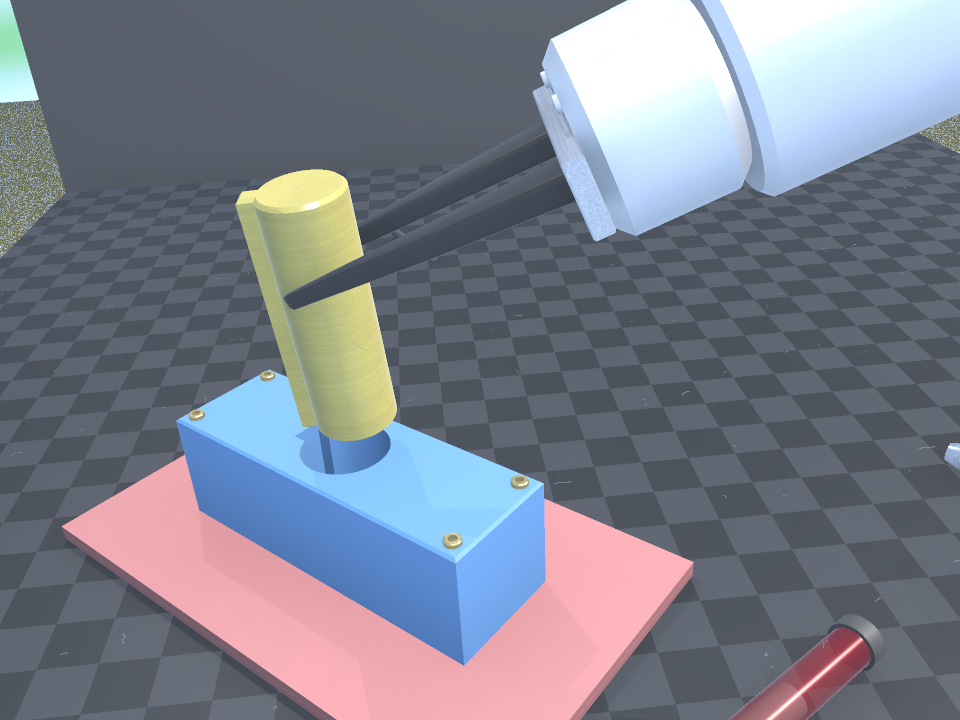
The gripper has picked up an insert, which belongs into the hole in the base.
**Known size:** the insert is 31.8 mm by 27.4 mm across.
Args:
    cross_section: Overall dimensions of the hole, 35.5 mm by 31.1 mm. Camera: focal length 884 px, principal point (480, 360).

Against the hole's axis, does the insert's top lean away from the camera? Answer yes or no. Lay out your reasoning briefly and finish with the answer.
Lower end at (357, 417)
50 mm back along its center line: (325, 290)
If it were straight, that would be at (338, 282)
The difference has a component of 5.6 px toward the camera
At about 1.32 px/mm, that's 5.6 / 1.32 = 4.2 mm
Its top leans asin(4.2 / 50) = 5° that way, so its lower end points away from the camera
So: no

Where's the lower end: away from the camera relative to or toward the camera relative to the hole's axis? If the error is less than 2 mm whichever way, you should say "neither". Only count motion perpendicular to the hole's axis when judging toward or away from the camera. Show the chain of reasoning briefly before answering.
Lower end at (357, 417), hole at (345, 447)
Gap along the axis ≈ 10.9 mm
Pushed straight in, it lands at (361, 443)
Its miss has a component of 1.2 px away from the camera
Scale that way ≈ 1.63 px/mm
Offset = 1.2 / 1.63 = 0.7 mm
So: neither

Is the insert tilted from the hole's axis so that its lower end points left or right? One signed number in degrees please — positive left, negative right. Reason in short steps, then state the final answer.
Lower end at (357, 417)
50 mm back along its center line: (325, 290)
If it were straight, that would be at (338, 282)
The difference has a component of 14.5 px left
At about 3.28 px/mm, that's 14.5 / 3.28 = 4.4 mm
Its top leans asin(4.4 / 50) = 5° that way, so its lower end points right
So: -5

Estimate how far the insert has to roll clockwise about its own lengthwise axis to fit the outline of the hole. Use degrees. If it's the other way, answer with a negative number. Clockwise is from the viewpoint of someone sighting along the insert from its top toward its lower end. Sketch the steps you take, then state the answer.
Across its lower end, its midline runs from (314, 421) to (400, 412)
Matched to the hole, that would run from (327, 404) to (389, 430)
So it's rolled about 39° counterclockwise
So: +39

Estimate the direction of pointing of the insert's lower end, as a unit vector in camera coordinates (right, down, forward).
[0.12, 0.81, 0.57]

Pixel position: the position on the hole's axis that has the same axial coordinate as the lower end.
(341, 420)

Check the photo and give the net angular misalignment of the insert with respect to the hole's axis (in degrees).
7 degrees
